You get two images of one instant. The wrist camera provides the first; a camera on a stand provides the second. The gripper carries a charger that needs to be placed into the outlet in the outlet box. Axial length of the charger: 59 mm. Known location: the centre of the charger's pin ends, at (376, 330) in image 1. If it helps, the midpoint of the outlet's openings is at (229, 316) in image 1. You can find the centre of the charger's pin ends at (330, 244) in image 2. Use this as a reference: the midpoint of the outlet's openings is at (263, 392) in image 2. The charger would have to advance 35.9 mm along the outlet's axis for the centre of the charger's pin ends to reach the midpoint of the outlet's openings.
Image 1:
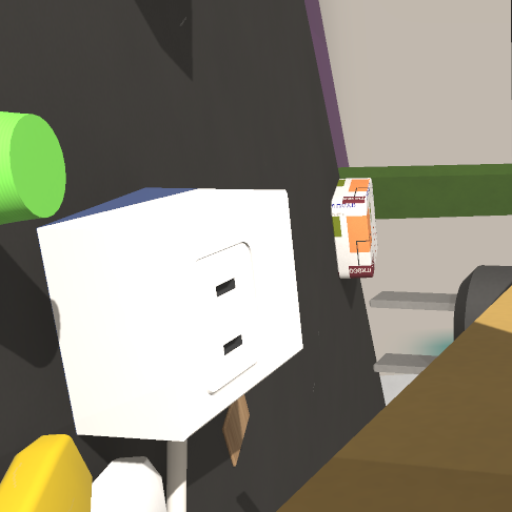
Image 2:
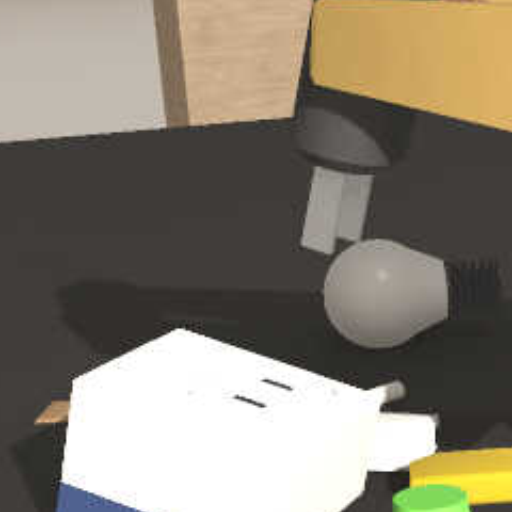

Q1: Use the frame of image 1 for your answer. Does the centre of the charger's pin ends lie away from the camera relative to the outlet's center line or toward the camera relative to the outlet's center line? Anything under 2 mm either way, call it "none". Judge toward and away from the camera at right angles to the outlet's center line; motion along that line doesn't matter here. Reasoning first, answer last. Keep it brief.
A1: Image 1: tip at (376, 330), outlet at (229, 316)
Image 2: tip at (330, 244), outlet at (263, 392)
Let g be the gap along the axis, d the offset away from image 1's camera, and s the offset downward in image 1
s ≈ 1.7 mm
In image 1 it looks 26.1 mm out along the axis: 0.86 g + 0.51 d = 26.1
In image 2 it looks 8.0 mm across the axis (right is positive): -0.74 d + 0.68 s = 8.0
Solving: g = 35.8 mm, d = -9.2 mm
Answer: Toward
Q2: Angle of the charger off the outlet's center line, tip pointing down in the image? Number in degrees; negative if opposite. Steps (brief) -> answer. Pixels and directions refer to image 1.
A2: Tip at (376, 330)
10 mm back along its center line: (427, 333)
If it were straight, that would be at (427, 333)
The difference has a component of 0.3 px down in the image
At about 5.29 px/mm, that's 0.3 / 5.29 = 0.1 mm
Its back end leans asin(0.1 / 10) = 1° that way, so its tip points up in the image
Answer: -1
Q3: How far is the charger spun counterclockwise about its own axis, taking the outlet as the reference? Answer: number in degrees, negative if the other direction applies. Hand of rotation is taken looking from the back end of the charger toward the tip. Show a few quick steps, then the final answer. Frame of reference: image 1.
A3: Across its tip, its midline runs from (374, 295) to (378, 365)
Matched to the outlet, that would run from (374, 295) to (379, 365)
So it's rolled about 1° clockwise
Answer: -1
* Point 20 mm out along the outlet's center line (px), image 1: (319, 319)
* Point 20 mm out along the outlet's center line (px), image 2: (279, 303)
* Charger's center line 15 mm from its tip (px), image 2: (344, 171)
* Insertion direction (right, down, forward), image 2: [-0.21, 0.90, 0.37]
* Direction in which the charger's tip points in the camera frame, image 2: [-0.22, 0.90, 0.37]
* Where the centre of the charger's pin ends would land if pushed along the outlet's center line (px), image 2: (300, 408)
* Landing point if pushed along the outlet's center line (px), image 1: (203, 323)
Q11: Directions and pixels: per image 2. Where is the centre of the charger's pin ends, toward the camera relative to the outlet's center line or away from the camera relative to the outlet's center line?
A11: Toward
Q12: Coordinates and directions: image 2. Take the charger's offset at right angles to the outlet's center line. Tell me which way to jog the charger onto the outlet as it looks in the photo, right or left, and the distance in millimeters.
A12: Left, 8.0 millimeters
